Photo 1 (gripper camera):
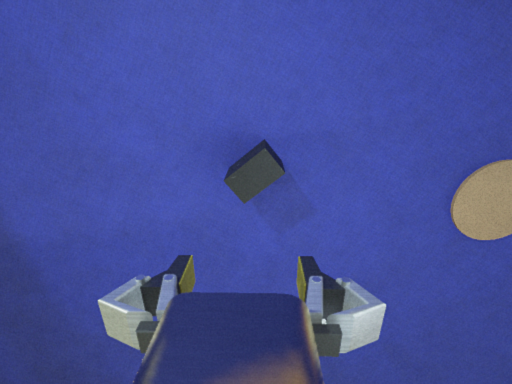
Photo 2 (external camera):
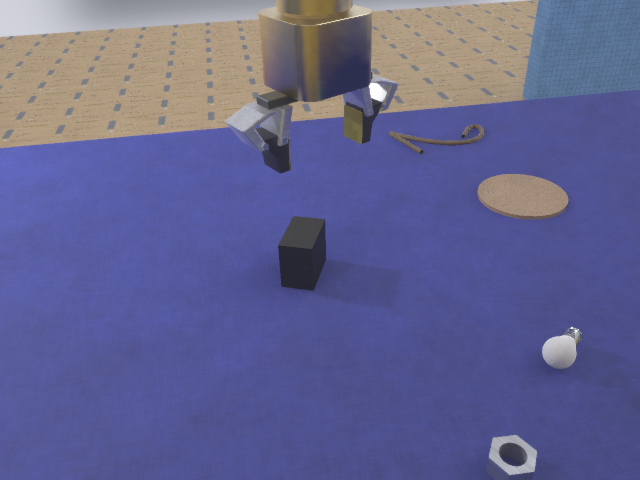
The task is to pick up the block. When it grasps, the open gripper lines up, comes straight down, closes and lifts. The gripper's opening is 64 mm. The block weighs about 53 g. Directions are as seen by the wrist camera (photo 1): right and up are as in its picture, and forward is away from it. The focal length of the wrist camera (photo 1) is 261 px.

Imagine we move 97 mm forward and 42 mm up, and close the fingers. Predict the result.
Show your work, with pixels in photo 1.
Open fingertips: (217, 197) and (282, 198)
Their height above the table: 24 mm
Way in: clear.
The fingers overlap it by 19 mm from their tips.
They meet a corner or a slope.
That's too steep for friction to hold.
Answer: It slips out as the fingers close.

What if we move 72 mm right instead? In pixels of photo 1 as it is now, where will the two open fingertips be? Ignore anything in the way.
(309, 268) and (413, 269)

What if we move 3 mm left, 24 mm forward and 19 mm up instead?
(197, 231) and (287, 232)

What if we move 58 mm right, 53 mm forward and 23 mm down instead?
(279, 278) and (357, 278)

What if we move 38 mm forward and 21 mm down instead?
(205, 281) and (289, 282)
